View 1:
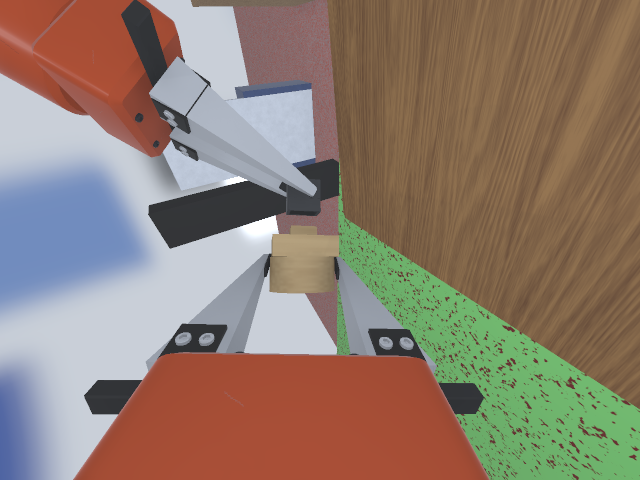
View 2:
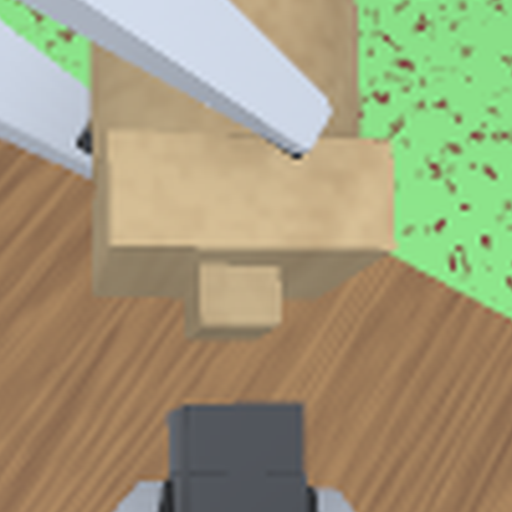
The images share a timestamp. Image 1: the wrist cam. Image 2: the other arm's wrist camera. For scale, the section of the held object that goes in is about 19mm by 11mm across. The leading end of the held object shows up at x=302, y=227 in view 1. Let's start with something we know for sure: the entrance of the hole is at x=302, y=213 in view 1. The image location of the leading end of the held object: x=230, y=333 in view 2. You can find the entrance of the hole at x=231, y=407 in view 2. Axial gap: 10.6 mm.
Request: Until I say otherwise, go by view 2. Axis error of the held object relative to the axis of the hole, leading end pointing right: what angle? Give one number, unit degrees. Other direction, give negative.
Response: 0
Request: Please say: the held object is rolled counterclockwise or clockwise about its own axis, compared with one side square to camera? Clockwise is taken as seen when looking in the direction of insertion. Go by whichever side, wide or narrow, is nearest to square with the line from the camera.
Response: counterclockwise
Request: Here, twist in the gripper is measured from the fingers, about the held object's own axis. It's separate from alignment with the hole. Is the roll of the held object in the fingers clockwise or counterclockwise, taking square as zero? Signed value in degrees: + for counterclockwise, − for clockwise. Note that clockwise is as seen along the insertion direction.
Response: -9
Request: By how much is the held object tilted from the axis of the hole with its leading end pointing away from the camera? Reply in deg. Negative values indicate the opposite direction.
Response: 0
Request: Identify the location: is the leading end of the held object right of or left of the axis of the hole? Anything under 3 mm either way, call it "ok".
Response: ok
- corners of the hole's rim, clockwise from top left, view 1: x=290, y=210, x=317, y=211, x=314, y=215, x=289, y=214
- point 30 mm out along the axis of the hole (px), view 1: x=302, y=253
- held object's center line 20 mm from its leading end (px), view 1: x=302, y=253
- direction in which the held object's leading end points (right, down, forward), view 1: [0.00, -0.99, 0.12]
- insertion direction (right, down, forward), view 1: [0.00, -0.99, 0.12]
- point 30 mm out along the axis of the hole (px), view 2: x=225, y=199
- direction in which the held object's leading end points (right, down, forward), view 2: [0.03, 1.00, -0.05]
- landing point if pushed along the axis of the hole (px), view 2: x=232, y=407
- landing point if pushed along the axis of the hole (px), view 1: x=302, y=213
